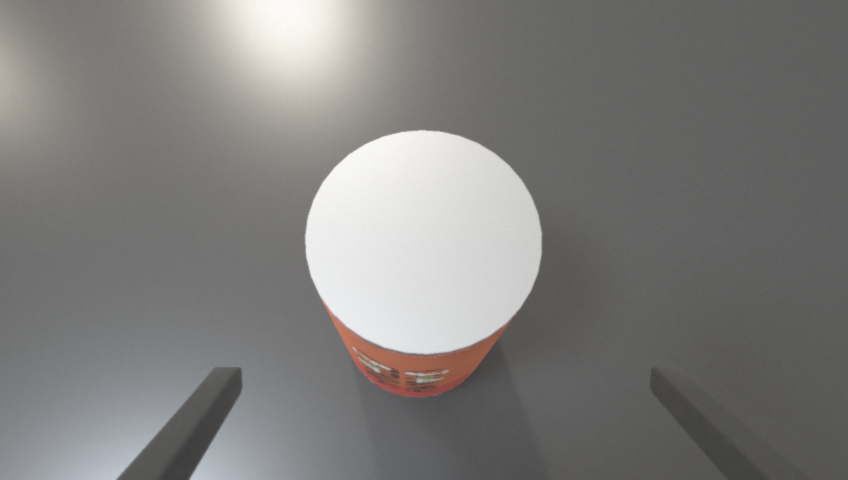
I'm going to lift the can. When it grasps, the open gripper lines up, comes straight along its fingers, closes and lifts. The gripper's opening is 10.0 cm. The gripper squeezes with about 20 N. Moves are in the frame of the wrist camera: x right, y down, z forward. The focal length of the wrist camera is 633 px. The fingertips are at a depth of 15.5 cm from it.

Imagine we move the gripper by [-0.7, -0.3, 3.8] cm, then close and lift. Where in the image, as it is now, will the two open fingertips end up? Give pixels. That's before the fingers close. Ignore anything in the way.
[253, 341] and [582, 341]

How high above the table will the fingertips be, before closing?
9.6 cm

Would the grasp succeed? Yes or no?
No

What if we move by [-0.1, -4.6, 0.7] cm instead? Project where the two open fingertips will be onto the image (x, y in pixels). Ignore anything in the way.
[245, 190] and [636, 192]

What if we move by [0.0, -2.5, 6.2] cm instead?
[294, 264] and [586, 265]

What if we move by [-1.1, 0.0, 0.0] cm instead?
[194, 378] and [603, 378]
